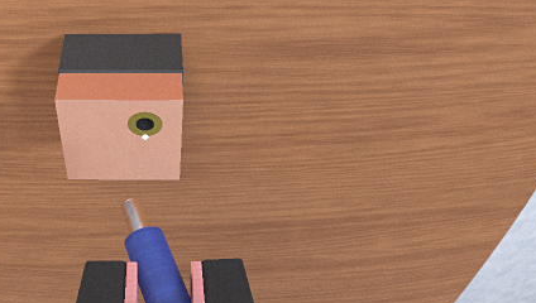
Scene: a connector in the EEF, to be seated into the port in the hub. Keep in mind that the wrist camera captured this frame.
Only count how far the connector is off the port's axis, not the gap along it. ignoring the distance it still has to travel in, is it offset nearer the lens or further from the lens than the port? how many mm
nearer the lens, 19.7 mm

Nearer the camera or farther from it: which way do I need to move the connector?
Farther from it.

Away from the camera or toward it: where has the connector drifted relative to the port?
Toward it

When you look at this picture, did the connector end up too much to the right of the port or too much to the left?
left

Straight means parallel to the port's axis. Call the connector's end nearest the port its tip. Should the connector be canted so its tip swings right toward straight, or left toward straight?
Right
